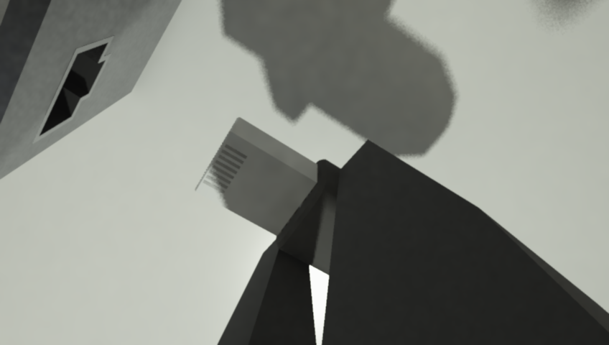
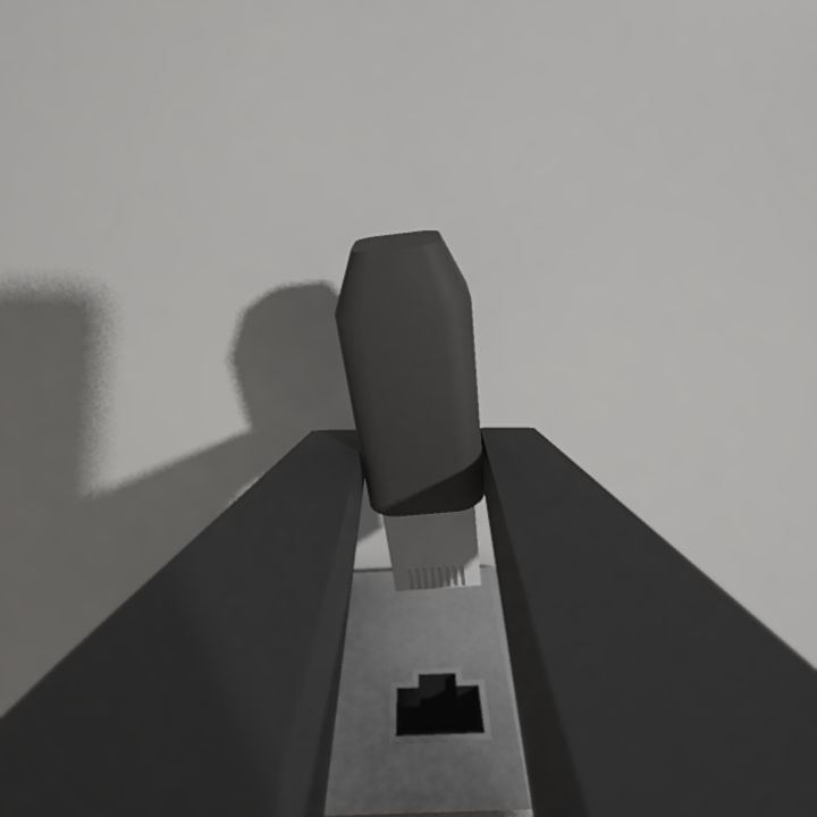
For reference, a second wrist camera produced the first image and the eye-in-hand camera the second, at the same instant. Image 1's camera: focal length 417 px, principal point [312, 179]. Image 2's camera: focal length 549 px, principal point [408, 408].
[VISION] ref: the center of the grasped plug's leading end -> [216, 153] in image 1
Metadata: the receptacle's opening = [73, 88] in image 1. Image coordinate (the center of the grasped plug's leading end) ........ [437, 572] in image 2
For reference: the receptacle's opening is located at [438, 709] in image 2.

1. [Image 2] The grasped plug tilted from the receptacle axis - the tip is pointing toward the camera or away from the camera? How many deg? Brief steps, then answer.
Tip at [437, 572]
30 mm back along its center line: [413, 379]
If it were straight, that would be at [429, 378]
The difference has a component of 0.0 px away from the camera
At about 3.54 px/mm, that's 0.0 / 3.54 = 0.0 mm
Its rear end leans asin(0.0 / 30) = 0° that way
Final answer: 0°
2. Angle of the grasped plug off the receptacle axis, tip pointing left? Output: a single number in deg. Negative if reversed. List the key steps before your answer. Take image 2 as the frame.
Tip at [437, 572]
30 mm back along its center line: [413, 379]
If it were straight, that would be at [429, 378]
The difference has a component of 16.3 px left
At about 8.59 px/mm, that's 16.3 / 8.59 = 1.9 mm
Its rear end leans asin(1.9 / 30) = 4° that way, so its tip points right
Final answer: -4
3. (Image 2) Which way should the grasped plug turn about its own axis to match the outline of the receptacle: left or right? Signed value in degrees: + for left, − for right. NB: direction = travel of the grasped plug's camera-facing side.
-1
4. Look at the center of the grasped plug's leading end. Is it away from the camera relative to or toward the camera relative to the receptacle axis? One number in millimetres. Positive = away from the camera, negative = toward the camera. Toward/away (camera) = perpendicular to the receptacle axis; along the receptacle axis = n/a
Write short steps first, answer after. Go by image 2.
Image 2: tip at [437, 572], receptacle at [438, 709]
Image 1: tip at [216, 153], receptacle at [73, 88]
Let g be the gap along the axis, d the offset away from image 2's camera, and s the offset to the right in image 2
s ≈ 0.7 mm
In image 2 it looks 17.1 mm out along the axis: 0.56 g + 0.83 d - 0.01 s = 17.1
In image 1 it looks 20.2 mm out along the axis: 0.96 g + 0.24 d + 0.14 s = 20.2
Solving: g = 19.0 mm, d = 7.8 mm
Final answer: 7.8
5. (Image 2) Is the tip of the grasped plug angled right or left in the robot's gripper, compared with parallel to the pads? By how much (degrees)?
Right, 5°
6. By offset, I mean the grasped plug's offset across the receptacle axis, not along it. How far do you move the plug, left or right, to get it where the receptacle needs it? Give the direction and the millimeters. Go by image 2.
0.7 mm left
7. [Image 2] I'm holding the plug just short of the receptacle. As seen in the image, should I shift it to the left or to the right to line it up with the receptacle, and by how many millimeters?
To the left, 0.7 mm
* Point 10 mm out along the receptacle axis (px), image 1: [146, 134]
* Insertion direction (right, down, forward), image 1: [-0.80, -0.54, -0.26]
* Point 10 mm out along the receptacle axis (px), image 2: [436, 663]
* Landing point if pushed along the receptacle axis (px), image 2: [441, 662]
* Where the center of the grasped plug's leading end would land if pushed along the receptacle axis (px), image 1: [101, 78]
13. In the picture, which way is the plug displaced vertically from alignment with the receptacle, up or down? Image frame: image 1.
Up
